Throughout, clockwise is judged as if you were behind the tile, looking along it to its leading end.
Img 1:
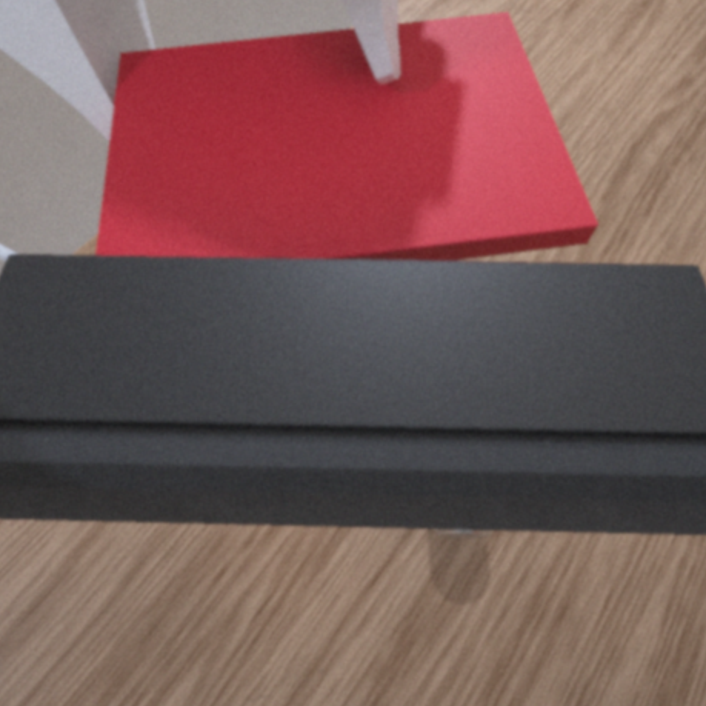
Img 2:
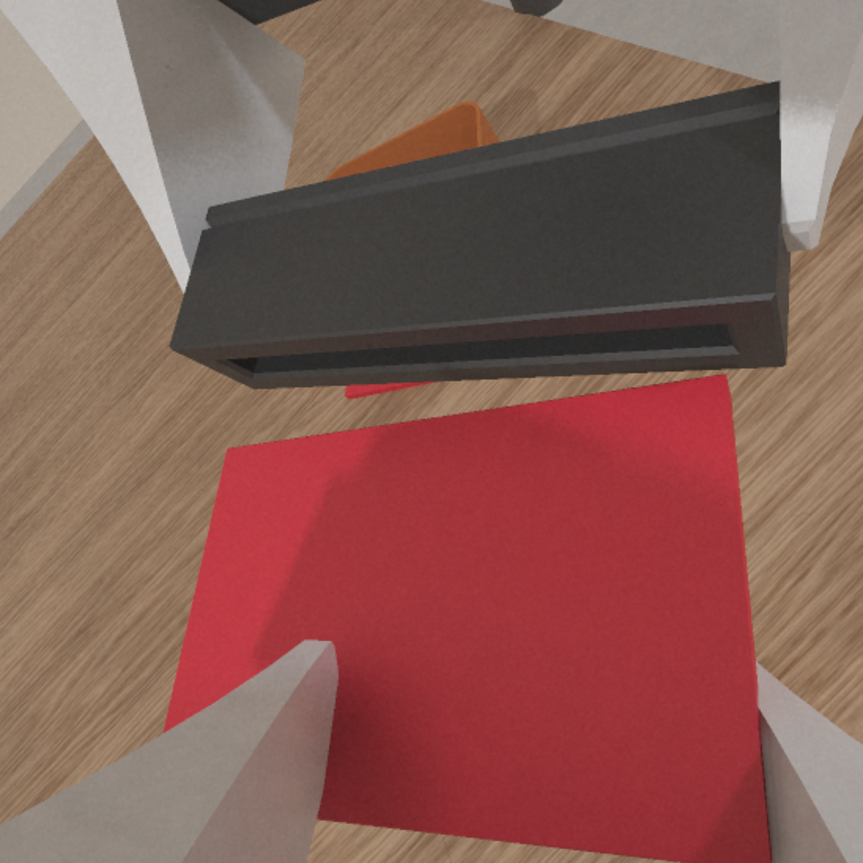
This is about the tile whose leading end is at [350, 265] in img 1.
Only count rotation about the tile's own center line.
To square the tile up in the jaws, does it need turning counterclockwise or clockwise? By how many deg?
Clockwise, 22 degrees
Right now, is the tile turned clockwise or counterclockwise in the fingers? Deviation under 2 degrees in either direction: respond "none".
Counterclockwise
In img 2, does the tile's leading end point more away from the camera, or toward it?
Away
